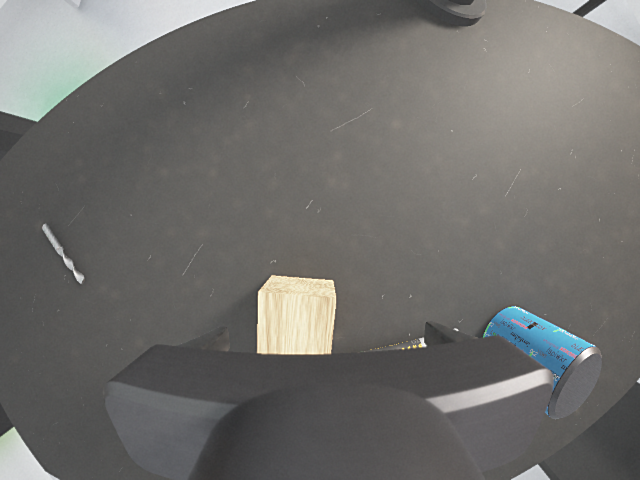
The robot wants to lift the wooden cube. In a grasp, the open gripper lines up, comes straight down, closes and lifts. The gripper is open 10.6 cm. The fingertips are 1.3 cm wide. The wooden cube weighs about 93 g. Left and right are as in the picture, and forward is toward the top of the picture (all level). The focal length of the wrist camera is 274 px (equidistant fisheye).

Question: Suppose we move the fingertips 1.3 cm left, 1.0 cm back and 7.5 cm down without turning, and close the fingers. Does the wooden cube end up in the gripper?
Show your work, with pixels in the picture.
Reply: Open fingertips: (244, 309) and (375, 307)
Their height above the table: 2.7 cm
Way in: clear.
The fingers overlap it by 2.6 cm from their tips.
Width at the pads: 5.4 cm
Once gripped, the pads press on it about 5° from head-on.
Weight: about 93 g
Center of mass: (298, 317), 0.7 cm horizontally from the middle of where it's gripped
The pads can hold that.
Answer: Yes
